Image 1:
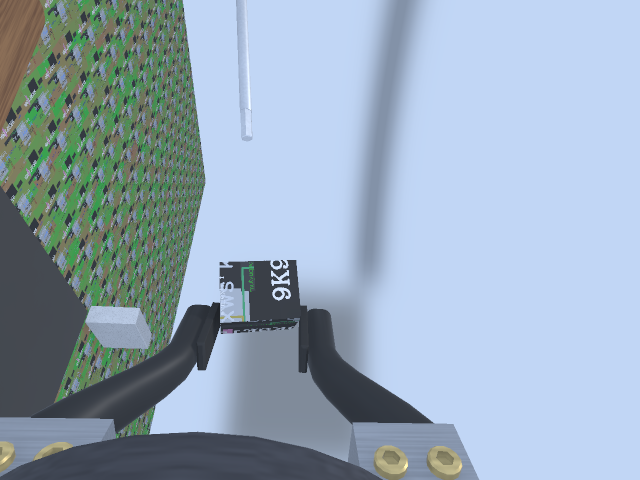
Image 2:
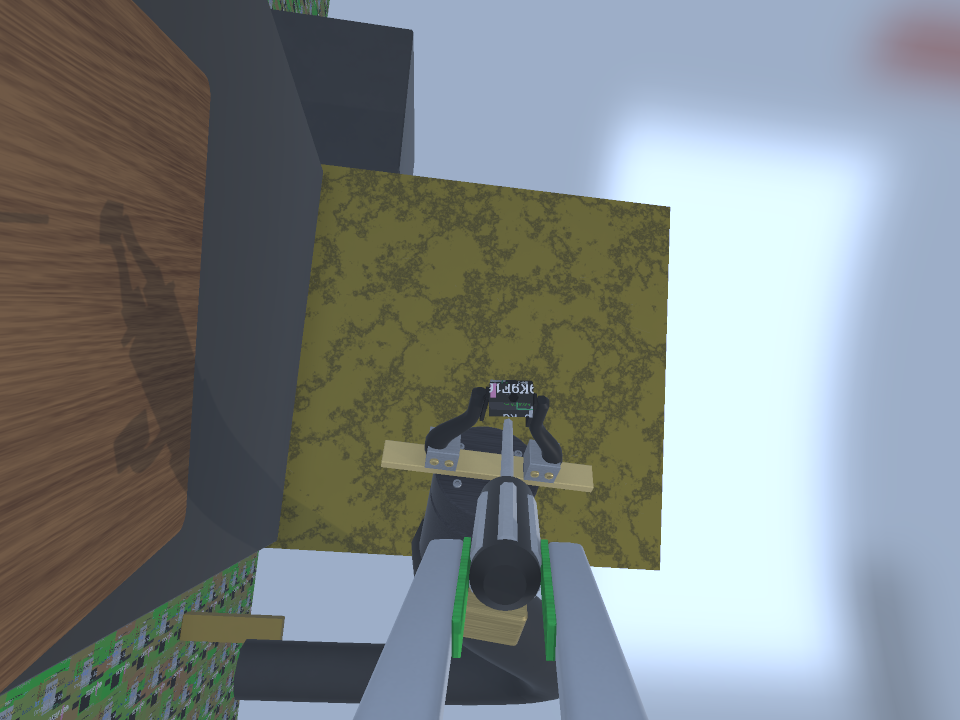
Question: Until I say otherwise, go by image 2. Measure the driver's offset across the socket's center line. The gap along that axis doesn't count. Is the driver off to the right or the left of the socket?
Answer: It's off to the left.
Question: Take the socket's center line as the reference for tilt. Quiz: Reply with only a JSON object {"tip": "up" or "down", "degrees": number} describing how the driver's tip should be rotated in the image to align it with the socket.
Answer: {"tip": "down", "degrees": 4}
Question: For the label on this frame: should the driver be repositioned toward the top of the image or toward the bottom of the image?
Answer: Top
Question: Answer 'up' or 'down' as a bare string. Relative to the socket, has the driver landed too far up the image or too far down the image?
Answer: down
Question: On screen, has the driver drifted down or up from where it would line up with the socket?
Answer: Down
